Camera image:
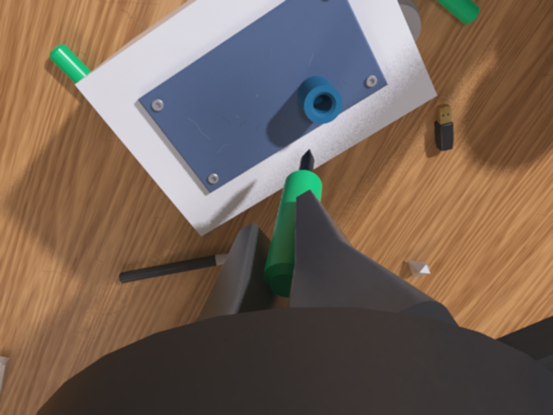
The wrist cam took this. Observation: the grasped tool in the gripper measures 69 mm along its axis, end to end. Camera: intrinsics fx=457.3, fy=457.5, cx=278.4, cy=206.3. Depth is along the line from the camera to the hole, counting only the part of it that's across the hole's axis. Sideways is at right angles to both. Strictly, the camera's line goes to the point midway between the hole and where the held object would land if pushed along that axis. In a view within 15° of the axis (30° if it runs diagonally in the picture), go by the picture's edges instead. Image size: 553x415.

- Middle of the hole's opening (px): [323, 105]
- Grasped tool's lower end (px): [309, 149]
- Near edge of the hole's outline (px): [318, 96]
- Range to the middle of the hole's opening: 17.1 cm
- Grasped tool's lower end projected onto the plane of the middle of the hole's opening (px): [307, 145]
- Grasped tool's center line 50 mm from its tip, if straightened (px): [340, 212]
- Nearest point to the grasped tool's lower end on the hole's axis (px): [325, 108]
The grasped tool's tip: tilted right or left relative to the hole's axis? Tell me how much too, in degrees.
Right, 17 deg
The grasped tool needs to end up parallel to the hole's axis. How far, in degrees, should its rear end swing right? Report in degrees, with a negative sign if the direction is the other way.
17
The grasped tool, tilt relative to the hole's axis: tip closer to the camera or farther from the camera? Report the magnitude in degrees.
Closer, 1 deg
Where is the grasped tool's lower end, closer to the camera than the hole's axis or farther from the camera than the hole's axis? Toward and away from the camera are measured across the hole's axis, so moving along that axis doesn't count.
Farther
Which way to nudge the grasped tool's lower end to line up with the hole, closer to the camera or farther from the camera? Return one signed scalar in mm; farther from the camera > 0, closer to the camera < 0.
-10.2
